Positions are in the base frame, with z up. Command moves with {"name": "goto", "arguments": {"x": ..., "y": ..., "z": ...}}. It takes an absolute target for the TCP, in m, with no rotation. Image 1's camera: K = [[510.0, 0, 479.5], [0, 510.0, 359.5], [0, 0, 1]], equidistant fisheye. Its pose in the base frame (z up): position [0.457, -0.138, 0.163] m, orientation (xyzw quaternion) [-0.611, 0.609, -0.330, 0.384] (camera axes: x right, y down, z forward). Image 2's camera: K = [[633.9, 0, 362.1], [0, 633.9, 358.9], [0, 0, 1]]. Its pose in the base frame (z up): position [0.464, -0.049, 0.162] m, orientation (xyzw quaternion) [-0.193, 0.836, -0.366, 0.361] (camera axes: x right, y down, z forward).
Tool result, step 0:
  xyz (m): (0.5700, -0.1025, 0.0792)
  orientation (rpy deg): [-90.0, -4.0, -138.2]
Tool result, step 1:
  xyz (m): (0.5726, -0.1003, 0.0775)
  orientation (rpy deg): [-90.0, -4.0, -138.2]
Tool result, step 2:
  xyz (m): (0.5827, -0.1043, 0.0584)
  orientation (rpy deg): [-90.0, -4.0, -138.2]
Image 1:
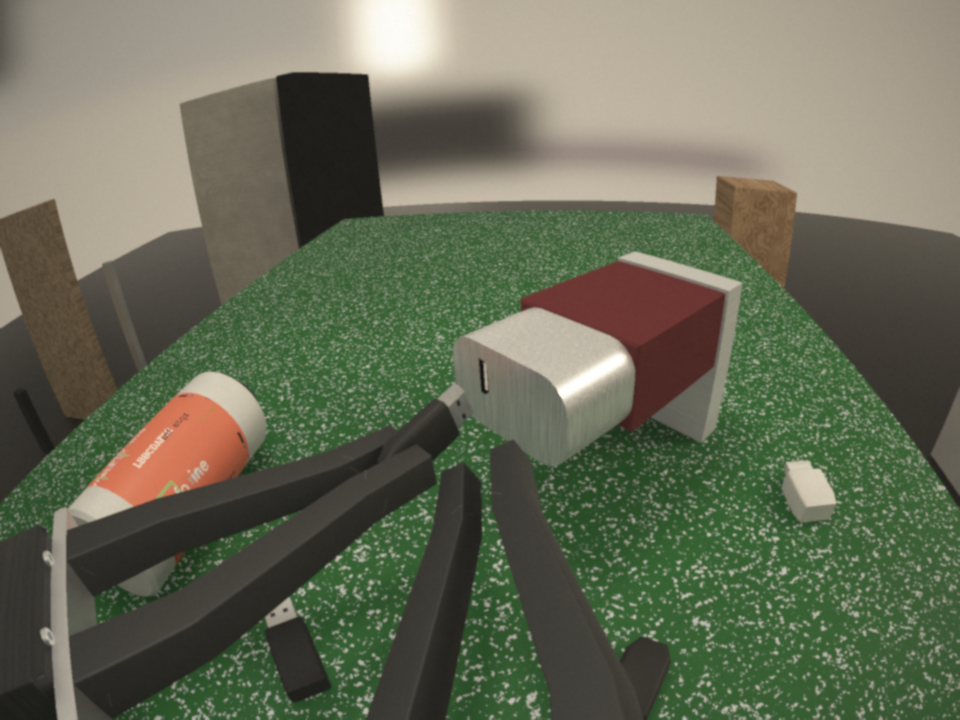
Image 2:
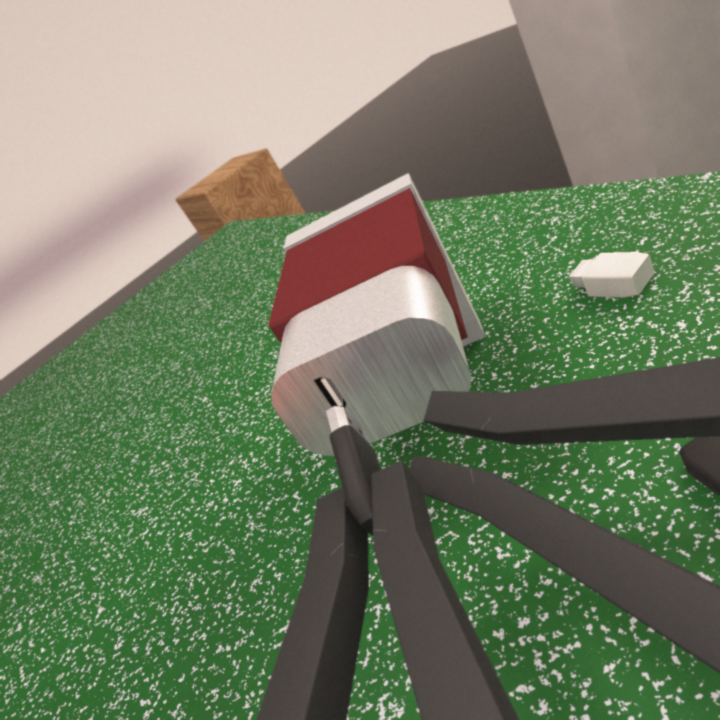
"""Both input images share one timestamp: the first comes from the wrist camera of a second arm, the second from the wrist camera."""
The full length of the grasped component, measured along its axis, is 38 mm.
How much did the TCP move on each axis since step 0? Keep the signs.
(0.0127, -0.0018, -0.0208)

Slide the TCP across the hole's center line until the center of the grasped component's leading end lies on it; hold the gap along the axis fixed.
{"name": "goto", "arguments": {"x": 0.5853, "y": -0.1020, "z": 0.0608}}
